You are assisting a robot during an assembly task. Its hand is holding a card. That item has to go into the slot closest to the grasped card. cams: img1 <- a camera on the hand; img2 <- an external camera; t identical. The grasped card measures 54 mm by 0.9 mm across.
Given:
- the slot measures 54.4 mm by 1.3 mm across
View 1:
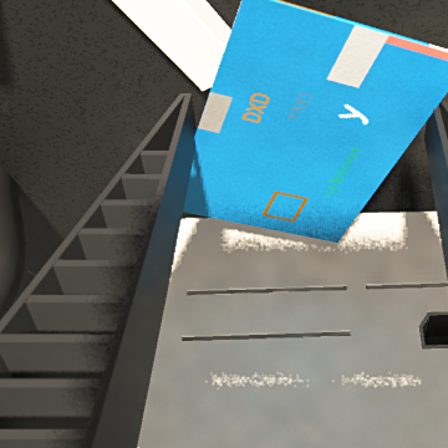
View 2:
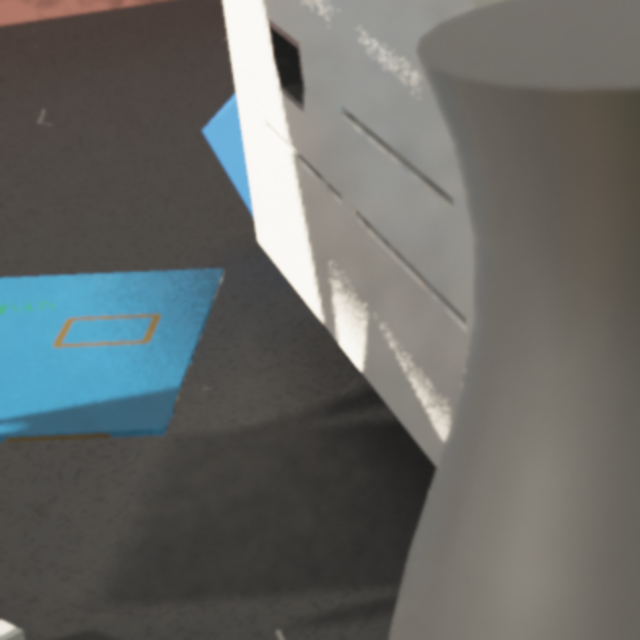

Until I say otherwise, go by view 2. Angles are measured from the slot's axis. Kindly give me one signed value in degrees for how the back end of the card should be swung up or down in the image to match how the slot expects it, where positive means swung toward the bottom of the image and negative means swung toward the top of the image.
+9°

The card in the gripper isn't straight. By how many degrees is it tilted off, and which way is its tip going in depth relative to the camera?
18°, tip toward the camera

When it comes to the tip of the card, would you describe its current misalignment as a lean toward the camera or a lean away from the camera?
Toward

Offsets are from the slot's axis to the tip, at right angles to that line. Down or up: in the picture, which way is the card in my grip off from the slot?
down
